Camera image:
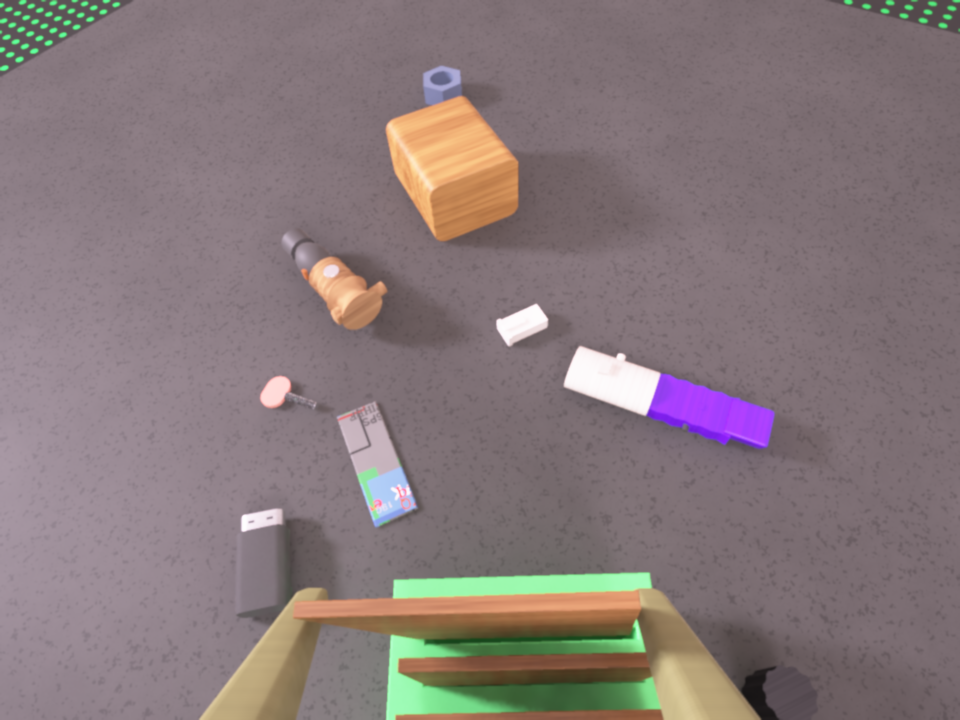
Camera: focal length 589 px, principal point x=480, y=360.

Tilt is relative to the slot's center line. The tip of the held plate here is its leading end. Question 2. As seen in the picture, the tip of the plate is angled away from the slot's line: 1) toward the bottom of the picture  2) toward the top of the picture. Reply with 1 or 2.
2
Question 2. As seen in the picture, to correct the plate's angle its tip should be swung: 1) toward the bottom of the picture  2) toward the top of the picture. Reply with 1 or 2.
1
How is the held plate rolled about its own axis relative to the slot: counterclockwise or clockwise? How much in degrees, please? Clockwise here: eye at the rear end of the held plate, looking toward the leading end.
clockwise, 1 degree
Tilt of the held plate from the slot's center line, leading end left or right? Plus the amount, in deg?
right, 8 degrees
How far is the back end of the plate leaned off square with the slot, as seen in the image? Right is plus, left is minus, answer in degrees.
-8°
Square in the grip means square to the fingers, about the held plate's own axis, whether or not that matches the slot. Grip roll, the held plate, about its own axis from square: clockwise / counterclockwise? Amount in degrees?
counterclockwise, 1 degree
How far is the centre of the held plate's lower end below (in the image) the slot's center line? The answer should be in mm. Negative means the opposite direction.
-1
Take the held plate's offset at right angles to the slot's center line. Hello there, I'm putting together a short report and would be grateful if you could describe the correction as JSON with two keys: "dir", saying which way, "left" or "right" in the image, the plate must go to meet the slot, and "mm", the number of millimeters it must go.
{"dir": "right", "mm": 4}
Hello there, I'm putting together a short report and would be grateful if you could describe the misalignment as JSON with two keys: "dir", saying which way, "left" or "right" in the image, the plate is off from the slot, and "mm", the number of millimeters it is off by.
{"dir": "left", "mm": 4}
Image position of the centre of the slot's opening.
x=530, y=635
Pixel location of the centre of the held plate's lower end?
x=519, y=631
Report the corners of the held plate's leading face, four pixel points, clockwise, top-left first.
x=416, y=628, x=628, y=623, x=629, y=635, x=415, y=639
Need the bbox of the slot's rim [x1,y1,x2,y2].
[425, 626, 638, 644]
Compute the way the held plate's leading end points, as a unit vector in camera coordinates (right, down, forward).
[0.20, 0.46, 0.87]
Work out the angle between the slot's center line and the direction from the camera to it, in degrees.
7 degrees
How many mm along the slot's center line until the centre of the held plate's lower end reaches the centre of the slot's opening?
Can't tell exactly from nearly end-on: about 0 to 22 mm. A side view would help.
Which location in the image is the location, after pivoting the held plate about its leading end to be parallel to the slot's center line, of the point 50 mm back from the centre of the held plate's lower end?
x=520, y=603
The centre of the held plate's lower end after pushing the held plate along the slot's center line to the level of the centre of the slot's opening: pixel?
x=519, y=633
